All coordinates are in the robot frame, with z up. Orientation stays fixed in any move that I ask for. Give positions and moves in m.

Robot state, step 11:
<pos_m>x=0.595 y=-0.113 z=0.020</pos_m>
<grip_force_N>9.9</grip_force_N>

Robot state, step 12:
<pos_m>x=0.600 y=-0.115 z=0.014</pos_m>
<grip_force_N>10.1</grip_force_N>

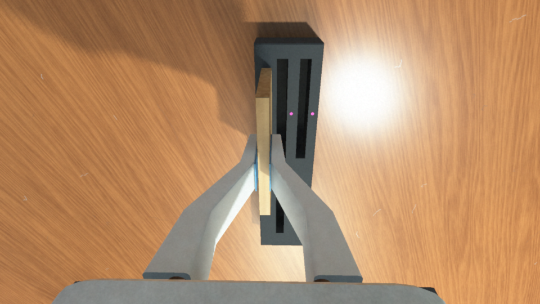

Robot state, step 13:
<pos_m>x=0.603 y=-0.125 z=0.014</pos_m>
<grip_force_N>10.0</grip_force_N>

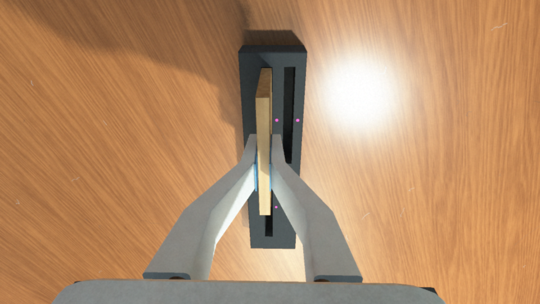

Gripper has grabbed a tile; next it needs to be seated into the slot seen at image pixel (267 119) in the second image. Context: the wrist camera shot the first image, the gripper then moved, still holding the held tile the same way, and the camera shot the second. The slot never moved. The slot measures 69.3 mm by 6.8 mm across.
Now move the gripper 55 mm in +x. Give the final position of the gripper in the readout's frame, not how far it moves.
x=0.658 y=-0.125 z=0.014
